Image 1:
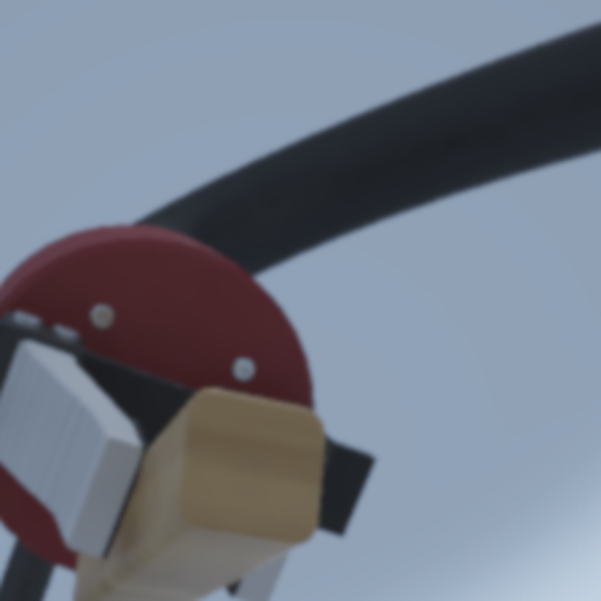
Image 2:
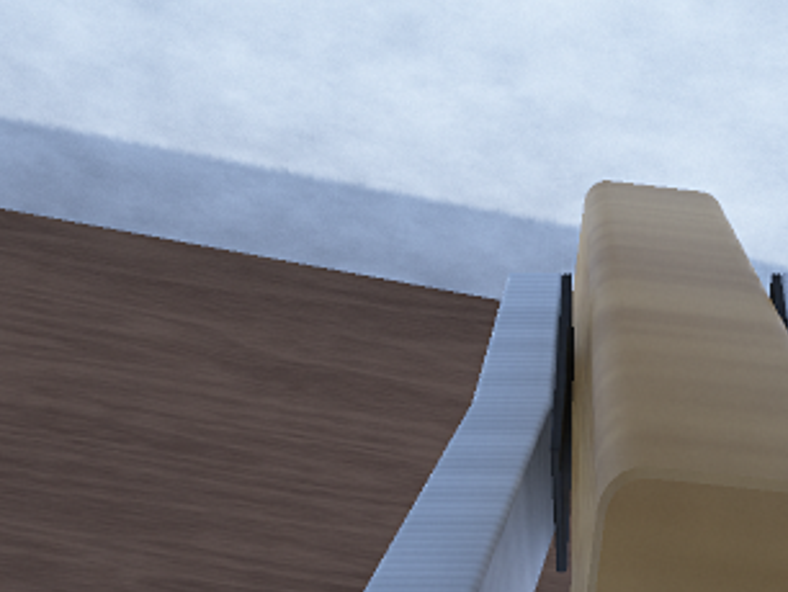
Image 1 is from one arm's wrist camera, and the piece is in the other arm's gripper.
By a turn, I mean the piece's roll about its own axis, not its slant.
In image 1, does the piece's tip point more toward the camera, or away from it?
toward
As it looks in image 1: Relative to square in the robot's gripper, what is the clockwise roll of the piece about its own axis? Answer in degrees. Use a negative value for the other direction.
-7
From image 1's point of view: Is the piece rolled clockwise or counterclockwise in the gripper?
counterclockwise
